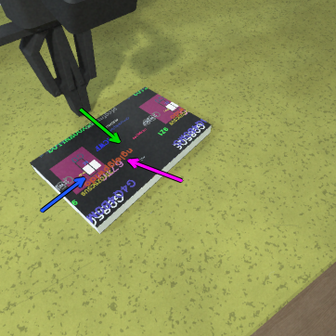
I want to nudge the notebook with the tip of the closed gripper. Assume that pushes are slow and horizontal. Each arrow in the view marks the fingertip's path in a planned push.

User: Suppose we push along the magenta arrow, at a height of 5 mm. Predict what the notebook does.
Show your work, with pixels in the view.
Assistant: The push goes from [181, 180] to [129, 160].
In the view, it goes mostly left.
The center of mass is at [126, 146].
The push's line passes below the center of mass.
Pushing left, below the center of mass, turns it clockwise.
Answer: It slides, and turns clockwise by about 10° (seen from above).
